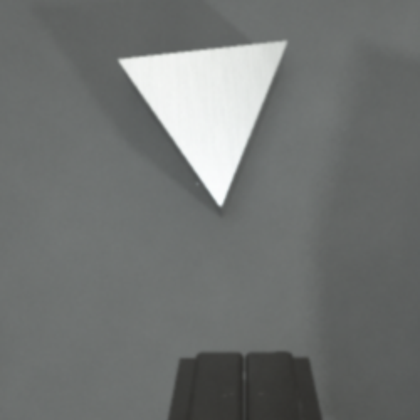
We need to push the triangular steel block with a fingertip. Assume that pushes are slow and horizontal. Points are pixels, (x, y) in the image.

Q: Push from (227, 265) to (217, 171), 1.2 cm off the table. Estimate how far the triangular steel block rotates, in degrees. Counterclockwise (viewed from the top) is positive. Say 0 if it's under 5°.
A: 0
